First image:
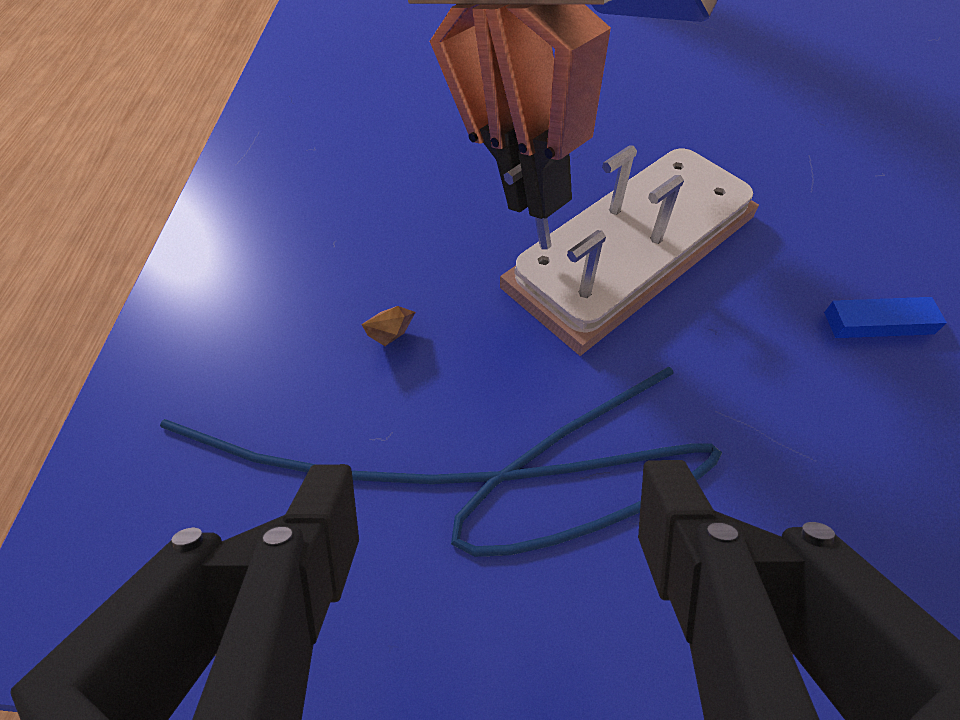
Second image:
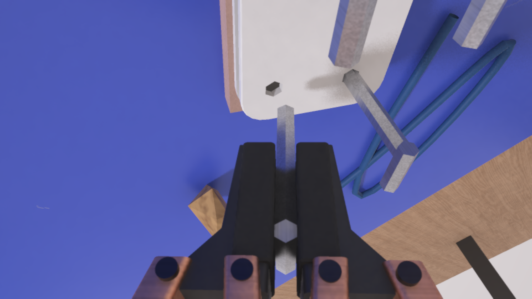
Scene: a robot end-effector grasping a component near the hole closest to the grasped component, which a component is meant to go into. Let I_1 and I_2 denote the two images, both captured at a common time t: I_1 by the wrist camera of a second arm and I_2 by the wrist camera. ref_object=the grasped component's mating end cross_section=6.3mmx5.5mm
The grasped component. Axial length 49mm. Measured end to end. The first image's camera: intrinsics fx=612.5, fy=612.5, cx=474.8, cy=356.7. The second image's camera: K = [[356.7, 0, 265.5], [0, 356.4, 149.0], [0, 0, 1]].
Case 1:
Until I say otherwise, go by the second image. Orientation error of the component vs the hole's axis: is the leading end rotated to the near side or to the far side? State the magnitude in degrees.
8° to the far side
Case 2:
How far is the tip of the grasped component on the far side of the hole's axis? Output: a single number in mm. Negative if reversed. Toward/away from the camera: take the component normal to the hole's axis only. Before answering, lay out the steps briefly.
The second image: leading end at (285, 110), hole at (273, 89)
The first image: leading end at (545, 247), hole at (543, 260)
Let g be the gap along the axis, d the offset away from the second image's camera, and s the offset to the right in the second image
s ≈ 0.5 mm
In the second image it looks 8.2 mm out along the axis: 0.7 g + 0.72 d = 8.2
In the first image it looks 6.8 mm out along the axis: 0.68 g - 0.7 d - 0.23 s = 6.8
Solving: g = 10.9 mm, d = 0.8 mm
Answer: 0.8
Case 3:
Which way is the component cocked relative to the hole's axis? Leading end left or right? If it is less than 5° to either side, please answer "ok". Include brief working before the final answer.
Leading end at (285, 110)
30 mm back along its center line: (285, 183)
If it were straight, that would be at (319, 182)
The difference has a component of 30.8 px left
At about 3.55 px/mm, that's 30.8 / 3.55 = 8.7 mm
Its tail end leans asin(8.7 / 30) = 17° that way, so its leading end points right
Answer: right
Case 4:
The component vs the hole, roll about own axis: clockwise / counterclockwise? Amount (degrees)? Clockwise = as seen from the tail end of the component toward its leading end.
5° counterclockwise
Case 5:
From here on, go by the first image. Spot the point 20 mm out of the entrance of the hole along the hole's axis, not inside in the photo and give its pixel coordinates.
(546, 233)
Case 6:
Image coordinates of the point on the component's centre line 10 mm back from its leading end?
(543, 230)
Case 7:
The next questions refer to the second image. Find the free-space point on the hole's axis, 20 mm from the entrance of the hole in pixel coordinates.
(292, 129)
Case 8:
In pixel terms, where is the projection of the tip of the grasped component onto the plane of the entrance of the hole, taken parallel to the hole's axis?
(275, 89)
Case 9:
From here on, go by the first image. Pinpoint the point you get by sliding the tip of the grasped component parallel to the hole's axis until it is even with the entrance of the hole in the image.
(544, 261)
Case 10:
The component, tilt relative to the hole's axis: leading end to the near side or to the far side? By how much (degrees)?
13° to the near side
